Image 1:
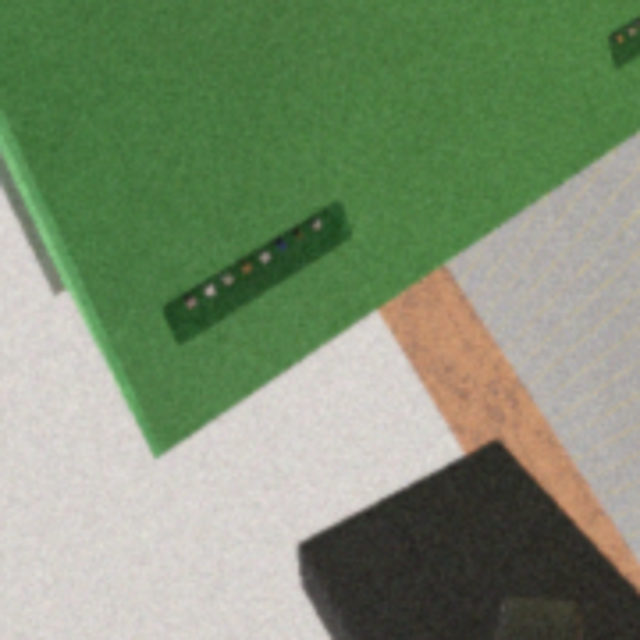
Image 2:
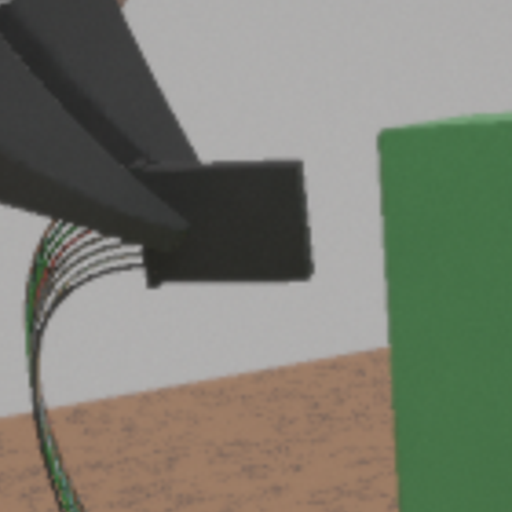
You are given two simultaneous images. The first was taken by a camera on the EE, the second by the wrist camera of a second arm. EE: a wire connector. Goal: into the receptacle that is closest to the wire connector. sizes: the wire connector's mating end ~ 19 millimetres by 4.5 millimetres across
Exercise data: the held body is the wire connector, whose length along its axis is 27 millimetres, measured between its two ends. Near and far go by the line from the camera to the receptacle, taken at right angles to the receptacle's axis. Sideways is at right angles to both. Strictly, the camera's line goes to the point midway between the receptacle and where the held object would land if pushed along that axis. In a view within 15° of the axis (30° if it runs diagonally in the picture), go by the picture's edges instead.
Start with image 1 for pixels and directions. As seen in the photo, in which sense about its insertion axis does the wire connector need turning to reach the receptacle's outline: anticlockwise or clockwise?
anticlockwise
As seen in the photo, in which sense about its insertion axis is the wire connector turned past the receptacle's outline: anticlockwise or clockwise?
clockwise
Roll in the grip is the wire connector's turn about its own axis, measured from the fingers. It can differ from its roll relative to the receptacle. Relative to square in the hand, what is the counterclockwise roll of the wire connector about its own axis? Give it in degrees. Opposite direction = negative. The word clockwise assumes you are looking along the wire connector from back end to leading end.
0
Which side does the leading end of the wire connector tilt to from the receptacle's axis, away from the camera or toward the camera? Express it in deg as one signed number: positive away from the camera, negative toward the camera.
1
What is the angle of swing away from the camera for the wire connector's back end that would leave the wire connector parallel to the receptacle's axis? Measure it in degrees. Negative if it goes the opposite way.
1
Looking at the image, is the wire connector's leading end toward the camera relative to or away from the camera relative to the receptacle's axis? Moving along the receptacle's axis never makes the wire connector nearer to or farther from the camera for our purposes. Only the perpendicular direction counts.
Away
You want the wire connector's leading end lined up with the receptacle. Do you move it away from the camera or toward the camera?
Toward
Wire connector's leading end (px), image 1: (403, 507)
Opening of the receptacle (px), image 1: (262, 270)
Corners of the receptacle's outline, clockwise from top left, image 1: (160, 307), (340, 197), (353, 236), (178, 348)
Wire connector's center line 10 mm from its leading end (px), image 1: (466, 593)
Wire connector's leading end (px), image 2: (305, 221)
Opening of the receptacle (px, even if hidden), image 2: (451, 227)
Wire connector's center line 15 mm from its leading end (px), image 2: (215, 223)
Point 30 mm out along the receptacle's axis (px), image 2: (254, 235)
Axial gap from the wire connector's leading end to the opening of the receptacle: 24.8 mm
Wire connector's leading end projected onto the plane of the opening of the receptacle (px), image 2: (463, 214)
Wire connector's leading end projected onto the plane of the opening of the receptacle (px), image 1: (281, 349)
